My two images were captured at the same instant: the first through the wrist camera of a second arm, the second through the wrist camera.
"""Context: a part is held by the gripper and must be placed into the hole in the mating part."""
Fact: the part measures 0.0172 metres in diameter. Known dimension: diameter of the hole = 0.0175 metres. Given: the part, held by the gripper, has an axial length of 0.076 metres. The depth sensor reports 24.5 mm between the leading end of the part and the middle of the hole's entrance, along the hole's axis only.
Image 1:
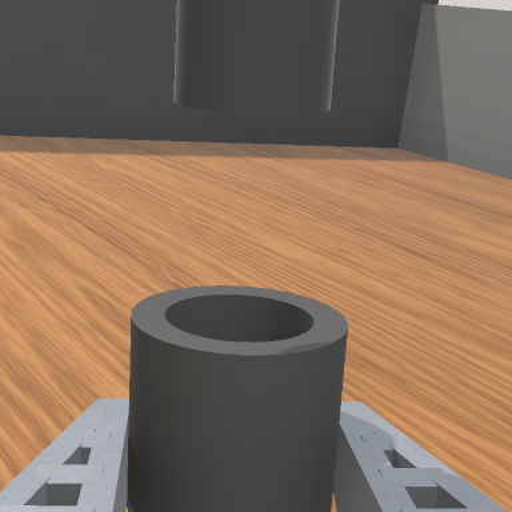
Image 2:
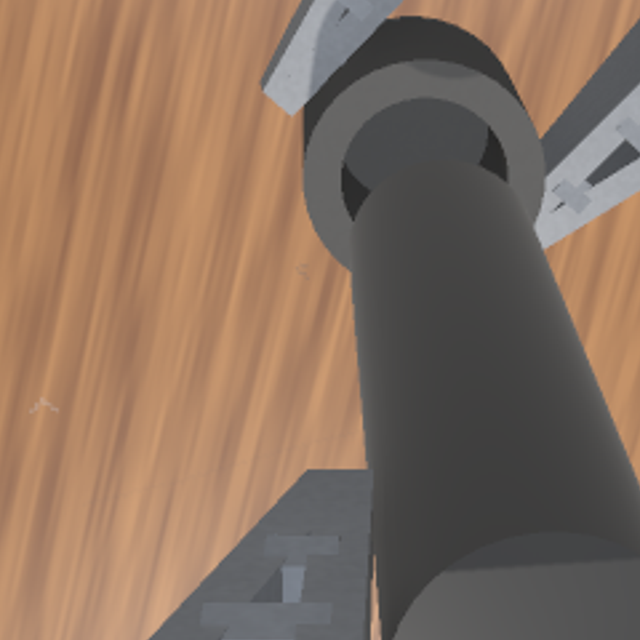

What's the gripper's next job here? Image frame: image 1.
It's lined up and straight, so slide it straight in.
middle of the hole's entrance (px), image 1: [239, 316]
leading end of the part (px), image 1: [251, 104]
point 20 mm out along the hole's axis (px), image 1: [248, 145]
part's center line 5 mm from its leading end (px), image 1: [254, 58]
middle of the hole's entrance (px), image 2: [425, 179]
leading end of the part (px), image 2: [442, 250]
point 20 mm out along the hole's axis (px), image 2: [438, 236]
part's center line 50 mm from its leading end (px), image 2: [496, 475]
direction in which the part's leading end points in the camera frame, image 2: [-0.11, -0.31, 0.95]
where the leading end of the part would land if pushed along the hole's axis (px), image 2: [425, 179]
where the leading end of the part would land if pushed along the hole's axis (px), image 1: [239, 316]

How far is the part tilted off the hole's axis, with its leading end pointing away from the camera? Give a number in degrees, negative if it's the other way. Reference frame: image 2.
+0.1
